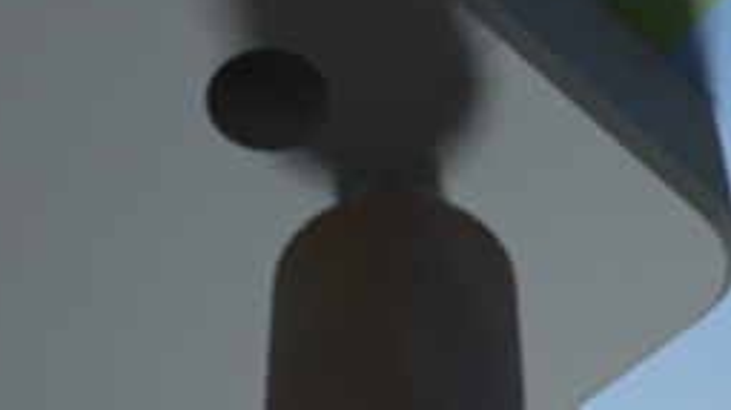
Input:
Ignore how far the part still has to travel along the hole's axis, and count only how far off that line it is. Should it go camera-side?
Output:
Yes.
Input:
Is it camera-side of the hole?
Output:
No.
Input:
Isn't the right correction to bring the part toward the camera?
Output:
Yes
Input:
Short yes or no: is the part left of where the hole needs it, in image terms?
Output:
No
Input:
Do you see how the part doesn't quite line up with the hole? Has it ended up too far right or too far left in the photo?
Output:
It's ended up too far right.
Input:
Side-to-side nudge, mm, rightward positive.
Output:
-7 mm
